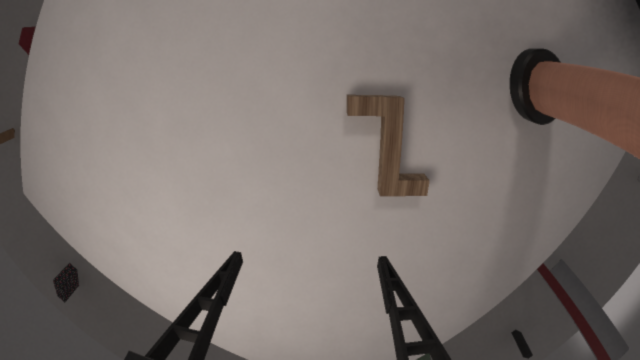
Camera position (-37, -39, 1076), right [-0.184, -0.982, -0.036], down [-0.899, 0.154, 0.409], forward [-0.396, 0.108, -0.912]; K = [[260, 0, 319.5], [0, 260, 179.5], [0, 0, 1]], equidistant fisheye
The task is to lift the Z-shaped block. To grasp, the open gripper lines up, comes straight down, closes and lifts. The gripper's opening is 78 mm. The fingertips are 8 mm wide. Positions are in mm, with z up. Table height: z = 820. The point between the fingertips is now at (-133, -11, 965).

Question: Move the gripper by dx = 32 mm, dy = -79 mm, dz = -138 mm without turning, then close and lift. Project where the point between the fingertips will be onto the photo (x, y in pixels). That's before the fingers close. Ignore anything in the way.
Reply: (391, 127)

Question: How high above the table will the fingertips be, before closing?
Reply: 7 mm

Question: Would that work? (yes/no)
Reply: yes

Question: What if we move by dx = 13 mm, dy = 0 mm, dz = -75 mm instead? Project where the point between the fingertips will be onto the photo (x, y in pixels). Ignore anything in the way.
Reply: (312, 184)

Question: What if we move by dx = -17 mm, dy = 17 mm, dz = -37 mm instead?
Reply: (295, 247)

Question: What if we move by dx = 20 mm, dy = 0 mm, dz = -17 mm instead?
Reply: (304, 216)

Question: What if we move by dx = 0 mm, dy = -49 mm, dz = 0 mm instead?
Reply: (396, 248)

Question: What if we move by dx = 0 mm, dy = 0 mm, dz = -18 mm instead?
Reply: (310, 241)

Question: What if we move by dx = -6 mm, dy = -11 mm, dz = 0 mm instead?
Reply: (330, 266)

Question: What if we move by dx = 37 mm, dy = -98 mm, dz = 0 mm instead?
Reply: (482, 173)

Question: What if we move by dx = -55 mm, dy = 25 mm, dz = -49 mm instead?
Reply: (297, 272)
